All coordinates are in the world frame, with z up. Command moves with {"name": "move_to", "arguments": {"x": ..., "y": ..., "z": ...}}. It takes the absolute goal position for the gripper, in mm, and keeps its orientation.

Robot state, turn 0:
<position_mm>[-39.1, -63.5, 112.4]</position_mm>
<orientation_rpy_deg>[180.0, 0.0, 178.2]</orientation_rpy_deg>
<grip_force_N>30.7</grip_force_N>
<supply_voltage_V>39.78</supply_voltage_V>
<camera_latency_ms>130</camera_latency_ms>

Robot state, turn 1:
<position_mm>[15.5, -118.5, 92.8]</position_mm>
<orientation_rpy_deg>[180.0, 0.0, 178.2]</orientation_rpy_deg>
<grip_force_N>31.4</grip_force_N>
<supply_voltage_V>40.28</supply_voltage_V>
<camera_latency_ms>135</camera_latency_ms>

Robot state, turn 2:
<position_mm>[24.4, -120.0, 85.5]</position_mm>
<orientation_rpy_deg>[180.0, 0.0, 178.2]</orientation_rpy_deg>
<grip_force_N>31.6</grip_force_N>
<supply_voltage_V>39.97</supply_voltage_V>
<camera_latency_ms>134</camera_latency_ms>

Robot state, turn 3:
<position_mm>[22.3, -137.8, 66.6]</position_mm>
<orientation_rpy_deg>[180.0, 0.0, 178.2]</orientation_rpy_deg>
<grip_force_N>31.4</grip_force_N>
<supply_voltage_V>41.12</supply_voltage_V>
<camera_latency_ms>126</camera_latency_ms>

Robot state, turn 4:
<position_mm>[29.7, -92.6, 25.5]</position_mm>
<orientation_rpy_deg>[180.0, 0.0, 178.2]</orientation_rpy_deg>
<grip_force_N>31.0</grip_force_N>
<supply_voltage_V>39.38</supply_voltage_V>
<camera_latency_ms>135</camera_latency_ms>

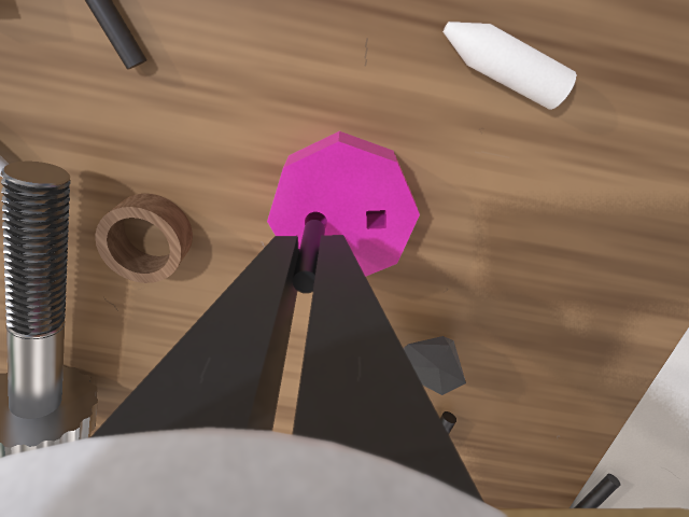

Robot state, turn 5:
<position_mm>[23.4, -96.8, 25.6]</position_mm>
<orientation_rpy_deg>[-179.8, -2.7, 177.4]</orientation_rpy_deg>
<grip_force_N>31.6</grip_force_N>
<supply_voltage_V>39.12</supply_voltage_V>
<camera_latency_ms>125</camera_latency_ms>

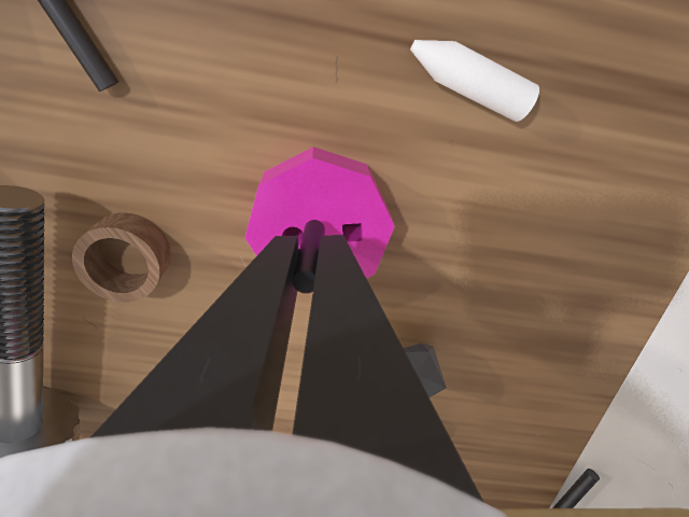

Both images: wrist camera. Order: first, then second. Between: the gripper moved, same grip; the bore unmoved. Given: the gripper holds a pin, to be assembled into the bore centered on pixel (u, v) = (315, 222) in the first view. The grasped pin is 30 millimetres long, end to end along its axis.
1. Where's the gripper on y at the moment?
-96.8 mm
